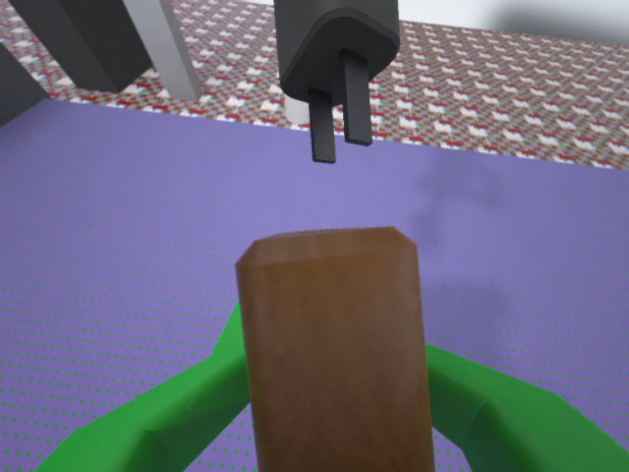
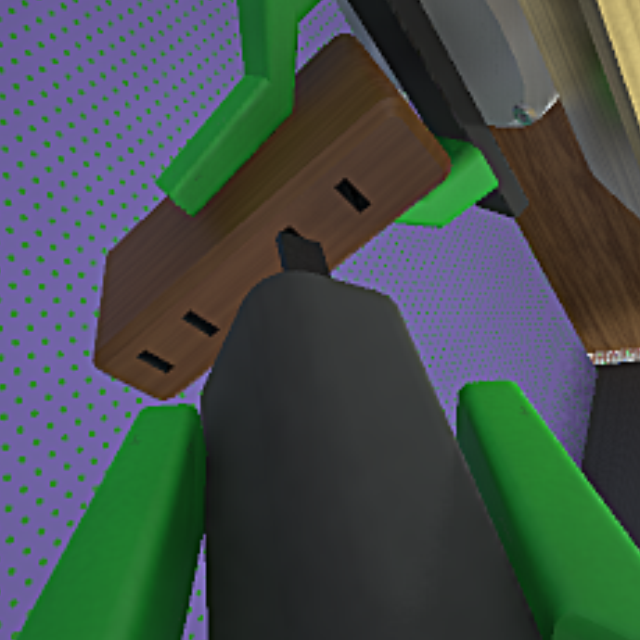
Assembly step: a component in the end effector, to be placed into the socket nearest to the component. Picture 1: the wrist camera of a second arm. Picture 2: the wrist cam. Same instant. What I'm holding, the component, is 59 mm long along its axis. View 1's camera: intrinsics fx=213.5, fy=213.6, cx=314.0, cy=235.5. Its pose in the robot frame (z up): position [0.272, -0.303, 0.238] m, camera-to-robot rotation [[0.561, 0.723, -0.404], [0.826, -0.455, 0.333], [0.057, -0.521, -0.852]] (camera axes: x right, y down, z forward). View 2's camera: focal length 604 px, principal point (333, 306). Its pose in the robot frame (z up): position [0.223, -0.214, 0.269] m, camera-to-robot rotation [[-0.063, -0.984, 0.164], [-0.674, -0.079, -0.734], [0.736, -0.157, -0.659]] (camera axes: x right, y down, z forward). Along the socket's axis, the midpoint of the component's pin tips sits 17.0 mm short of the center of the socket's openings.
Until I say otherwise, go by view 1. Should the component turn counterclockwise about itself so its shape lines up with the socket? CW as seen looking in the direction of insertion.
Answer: no

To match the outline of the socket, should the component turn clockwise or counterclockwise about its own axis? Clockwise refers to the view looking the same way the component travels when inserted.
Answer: clockwise

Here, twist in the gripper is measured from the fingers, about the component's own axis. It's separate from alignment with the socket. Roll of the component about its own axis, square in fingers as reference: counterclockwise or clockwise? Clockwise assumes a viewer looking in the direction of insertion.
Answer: clockwise

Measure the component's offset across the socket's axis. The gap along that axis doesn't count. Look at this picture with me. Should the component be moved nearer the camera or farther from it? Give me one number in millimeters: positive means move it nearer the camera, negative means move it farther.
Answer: +8 mm

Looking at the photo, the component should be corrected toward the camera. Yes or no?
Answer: Yes

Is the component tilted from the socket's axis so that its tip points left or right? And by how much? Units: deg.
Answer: 2 degrees left

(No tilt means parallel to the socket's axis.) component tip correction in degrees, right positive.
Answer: 2

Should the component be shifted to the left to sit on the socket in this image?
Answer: Yes

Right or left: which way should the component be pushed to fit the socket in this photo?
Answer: It should be pushed to the left.

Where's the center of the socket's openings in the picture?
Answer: (315, 231)

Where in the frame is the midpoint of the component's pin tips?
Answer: (339, 154)

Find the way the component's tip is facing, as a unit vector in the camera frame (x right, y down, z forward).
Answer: [0.07, 1.00, 0.03]

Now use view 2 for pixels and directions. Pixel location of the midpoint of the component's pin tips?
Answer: (280, 274)

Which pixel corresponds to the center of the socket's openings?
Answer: (325, 219)

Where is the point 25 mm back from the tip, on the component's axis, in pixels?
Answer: (307, 399)

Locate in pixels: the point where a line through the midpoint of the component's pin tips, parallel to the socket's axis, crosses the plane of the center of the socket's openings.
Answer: (266, 214)

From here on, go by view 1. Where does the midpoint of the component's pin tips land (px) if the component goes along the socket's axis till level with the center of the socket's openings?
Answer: (346, 227)

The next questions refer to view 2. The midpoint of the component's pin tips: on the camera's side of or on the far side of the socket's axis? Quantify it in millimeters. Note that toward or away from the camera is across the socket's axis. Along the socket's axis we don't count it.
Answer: 4 mm to the camera's side
